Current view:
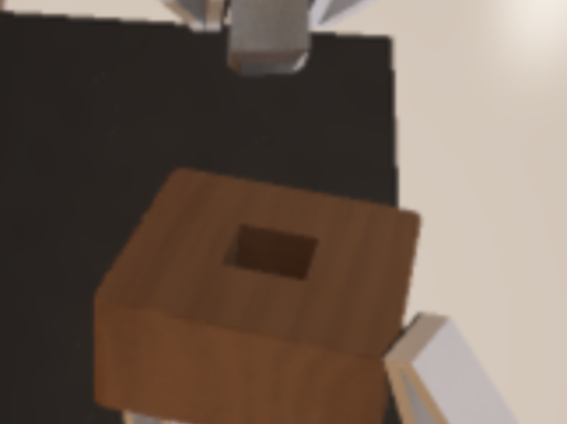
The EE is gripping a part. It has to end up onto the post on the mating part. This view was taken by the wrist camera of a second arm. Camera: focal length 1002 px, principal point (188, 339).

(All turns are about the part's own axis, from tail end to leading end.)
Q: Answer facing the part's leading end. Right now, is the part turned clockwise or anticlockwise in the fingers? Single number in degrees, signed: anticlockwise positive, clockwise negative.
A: 28
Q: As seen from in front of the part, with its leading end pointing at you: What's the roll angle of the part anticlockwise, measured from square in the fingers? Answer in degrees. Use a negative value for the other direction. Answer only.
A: 28
